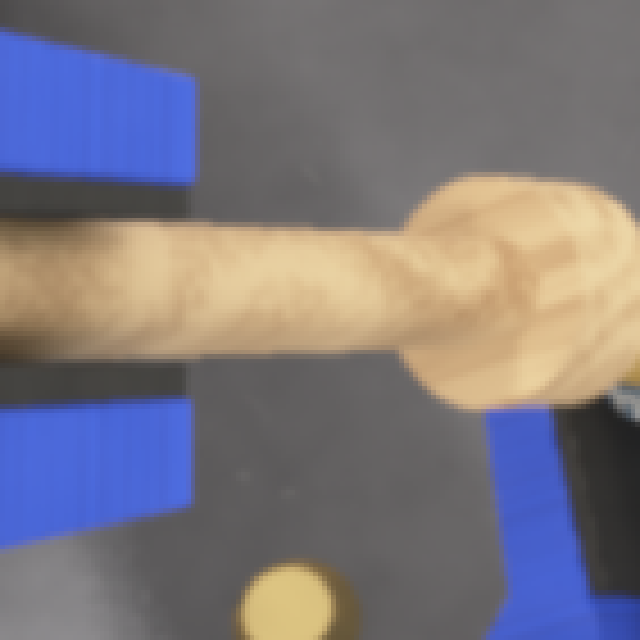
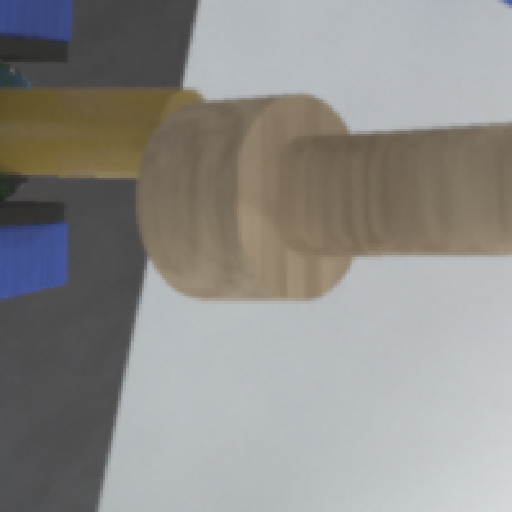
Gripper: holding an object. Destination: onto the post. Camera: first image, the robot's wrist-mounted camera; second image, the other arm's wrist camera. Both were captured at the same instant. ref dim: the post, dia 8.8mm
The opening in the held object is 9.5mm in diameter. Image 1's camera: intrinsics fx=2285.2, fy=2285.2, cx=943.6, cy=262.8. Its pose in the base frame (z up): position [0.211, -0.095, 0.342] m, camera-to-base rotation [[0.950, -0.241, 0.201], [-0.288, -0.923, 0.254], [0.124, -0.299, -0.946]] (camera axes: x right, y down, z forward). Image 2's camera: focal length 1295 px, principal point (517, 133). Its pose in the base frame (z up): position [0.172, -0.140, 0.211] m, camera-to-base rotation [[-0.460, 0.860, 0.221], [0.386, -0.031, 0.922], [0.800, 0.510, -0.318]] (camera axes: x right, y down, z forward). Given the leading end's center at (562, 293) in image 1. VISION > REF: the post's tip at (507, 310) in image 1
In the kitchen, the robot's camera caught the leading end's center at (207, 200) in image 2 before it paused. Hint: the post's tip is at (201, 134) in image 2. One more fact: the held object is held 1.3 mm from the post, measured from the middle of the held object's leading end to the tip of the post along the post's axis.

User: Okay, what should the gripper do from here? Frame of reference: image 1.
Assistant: Swing the object's back end 7.3 deg toward the top of the picture, pivoting on its leading end. Shift the object 0.0025 m toward the bottom of the picture and 0.0058 m to the far side. Then guide it straight on.
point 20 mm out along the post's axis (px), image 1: (370, 279)
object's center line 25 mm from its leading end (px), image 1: (380, 292)
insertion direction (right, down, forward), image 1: [0.36, 0.14, 0.92]
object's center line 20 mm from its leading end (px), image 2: (380, 193)
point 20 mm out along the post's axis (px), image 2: (385, 137)
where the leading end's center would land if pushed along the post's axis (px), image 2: (195, 200)
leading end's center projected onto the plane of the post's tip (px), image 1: (570, 295)
